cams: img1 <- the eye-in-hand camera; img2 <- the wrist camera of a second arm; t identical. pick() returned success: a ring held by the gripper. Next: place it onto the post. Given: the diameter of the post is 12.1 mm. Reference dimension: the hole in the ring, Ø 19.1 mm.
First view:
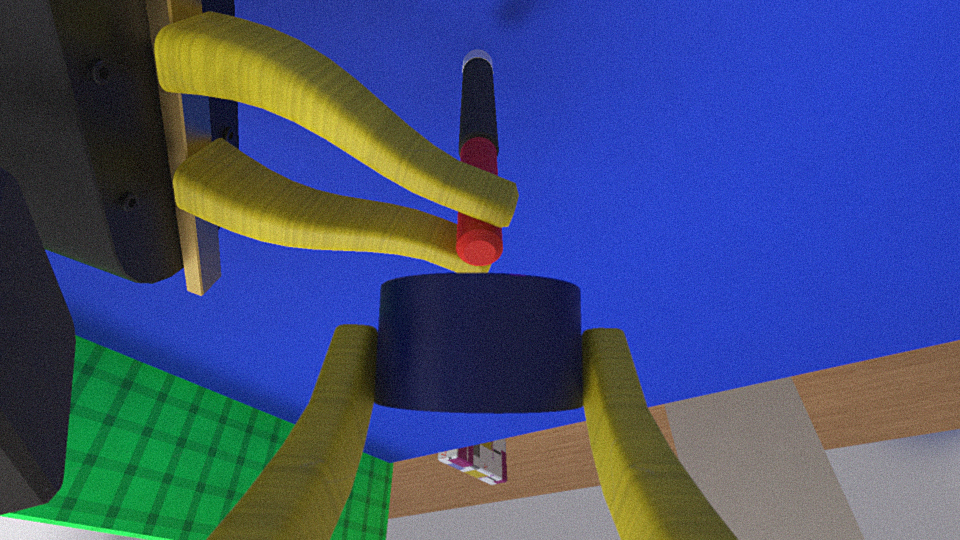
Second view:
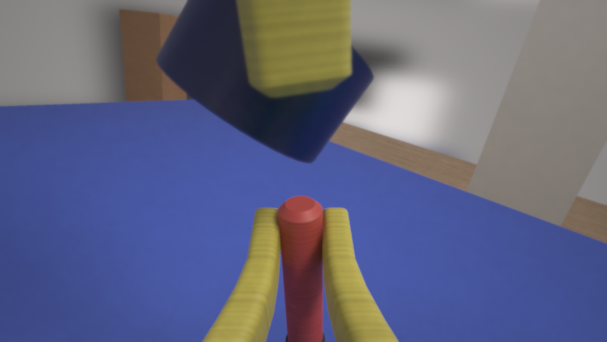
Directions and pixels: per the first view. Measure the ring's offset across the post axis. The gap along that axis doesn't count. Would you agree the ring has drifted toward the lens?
Yes

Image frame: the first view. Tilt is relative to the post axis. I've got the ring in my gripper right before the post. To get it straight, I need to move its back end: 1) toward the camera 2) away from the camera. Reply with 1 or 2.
1
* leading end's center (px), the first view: (480, 289)
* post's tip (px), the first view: (479, 253)
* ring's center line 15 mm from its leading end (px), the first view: (479, 367)
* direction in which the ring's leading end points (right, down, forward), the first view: [0.02, -0.98, 0.18]
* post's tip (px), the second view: (300, 203)
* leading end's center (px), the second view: (242, 111)
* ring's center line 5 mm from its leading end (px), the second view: (254, 92)
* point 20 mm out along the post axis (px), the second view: (297, 132)
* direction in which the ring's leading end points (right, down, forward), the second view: [-0.58, 0.79, 0.20]
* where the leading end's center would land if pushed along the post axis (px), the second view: (254, 212)
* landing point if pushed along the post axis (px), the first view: (479, 212)

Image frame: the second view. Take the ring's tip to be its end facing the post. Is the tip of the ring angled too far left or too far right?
Too far left

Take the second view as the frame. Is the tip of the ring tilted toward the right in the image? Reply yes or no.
no

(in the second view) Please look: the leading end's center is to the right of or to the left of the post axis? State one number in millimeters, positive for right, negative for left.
-12.1

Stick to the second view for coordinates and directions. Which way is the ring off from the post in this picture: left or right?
left
